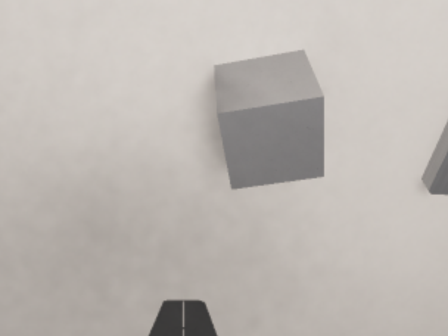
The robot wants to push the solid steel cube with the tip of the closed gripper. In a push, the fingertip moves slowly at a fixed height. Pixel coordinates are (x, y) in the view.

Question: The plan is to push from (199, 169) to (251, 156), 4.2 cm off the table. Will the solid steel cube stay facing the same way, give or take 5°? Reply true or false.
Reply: false
